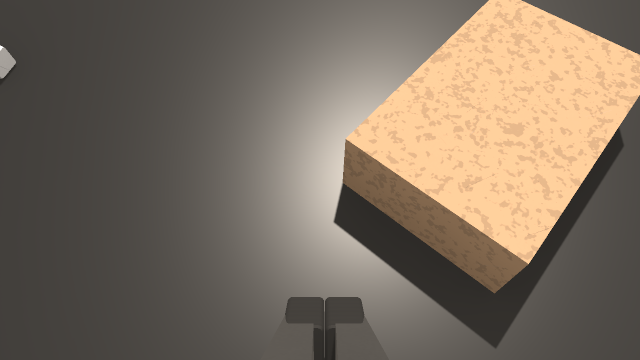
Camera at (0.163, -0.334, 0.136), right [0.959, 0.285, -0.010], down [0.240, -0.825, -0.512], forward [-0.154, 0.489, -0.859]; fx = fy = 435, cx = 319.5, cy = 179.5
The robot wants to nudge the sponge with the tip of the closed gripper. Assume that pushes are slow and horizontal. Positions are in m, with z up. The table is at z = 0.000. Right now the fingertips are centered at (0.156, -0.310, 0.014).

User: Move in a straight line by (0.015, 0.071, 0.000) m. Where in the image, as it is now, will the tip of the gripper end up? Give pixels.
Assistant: (423, 138)

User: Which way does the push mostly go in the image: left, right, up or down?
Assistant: up

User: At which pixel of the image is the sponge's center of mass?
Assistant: (497, 124)

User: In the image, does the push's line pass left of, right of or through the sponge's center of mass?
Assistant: Left of it

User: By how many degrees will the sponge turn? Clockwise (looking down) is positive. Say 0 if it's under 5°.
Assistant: 14
